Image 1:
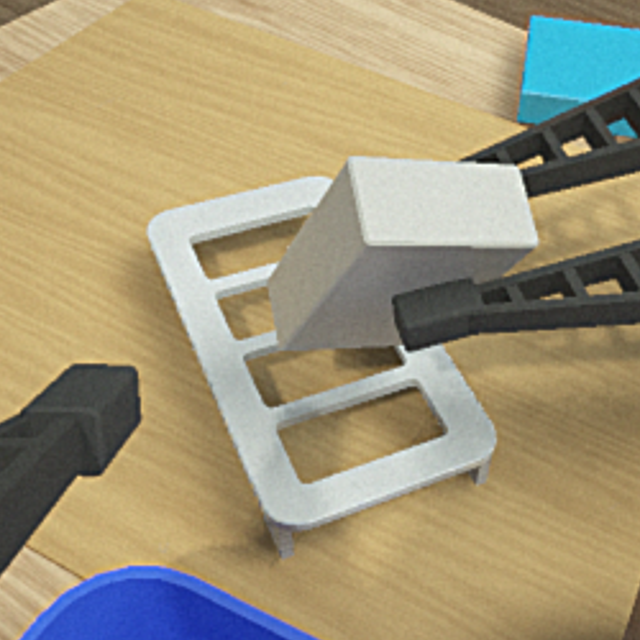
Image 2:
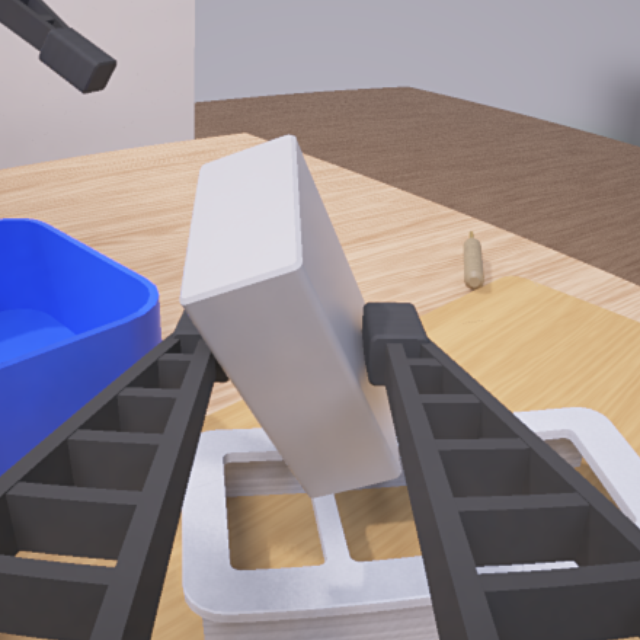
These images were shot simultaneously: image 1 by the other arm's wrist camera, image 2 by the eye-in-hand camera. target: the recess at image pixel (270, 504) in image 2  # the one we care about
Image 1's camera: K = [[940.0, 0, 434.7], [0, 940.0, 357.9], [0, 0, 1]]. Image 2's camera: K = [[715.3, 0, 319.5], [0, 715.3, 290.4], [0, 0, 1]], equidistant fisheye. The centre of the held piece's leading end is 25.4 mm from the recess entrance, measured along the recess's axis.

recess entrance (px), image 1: [362, 428]
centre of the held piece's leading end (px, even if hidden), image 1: [348, 312]
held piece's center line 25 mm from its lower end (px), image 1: [390, 265]
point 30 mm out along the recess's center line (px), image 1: [363, 347]
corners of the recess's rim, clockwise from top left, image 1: [272, 424], [417, 376], [451, 433], [301, 486]
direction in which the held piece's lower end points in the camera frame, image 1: [-0.43, 0.36, 0.83]
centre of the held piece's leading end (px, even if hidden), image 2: [347, 413]
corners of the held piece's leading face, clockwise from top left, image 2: [304, 359], [377, 338], [399, 476], [311, 498]
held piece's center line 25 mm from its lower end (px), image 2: [303, 328]
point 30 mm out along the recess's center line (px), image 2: [271, 390]
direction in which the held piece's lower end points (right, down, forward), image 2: [0.33, 0.71, 0.62]
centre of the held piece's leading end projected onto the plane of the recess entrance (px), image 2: [339, 507]
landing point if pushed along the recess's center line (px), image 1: [348, 382]
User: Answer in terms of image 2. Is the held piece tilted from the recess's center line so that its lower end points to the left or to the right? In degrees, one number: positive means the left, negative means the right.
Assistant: -22
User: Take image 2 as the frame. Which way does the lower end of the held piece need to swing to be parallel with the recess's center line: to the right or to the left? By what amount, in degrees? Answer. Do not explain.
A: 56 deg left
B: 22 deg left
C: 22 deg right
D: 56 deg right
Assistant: B
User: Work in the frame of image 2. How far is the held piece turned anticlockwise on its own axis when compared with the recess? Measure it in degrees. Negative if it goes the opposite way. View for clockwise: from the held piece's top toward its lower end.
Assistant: -8
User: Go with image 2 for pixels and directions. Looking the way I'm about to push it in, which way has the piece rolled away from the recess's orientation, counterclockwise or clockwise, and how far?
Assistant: Clockwise, 8°.
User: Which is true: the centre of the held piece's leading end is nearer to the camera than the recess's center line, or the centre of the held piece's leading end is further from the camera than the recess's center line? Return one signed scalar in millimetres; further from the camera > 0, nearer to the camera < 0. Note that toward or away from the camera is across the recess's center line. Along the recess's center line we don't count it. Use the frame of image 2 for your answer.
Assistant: 0.0
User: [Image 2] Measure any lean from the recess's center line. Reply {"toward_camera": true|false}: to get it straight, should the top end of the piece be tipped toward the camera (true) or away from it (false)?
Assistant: {"toward_camera": false}
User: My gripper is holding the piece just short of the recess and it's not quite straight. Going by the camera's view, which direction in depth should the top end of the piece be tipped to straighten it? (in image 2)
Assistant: Away from the camera
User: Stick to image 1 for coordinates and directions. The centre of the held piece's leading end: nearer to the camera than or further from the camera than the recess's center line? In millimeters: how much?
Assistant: 14.6 mm further
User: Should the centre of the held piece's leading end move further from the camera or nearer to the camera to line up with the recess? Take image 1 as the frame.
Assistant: nearer
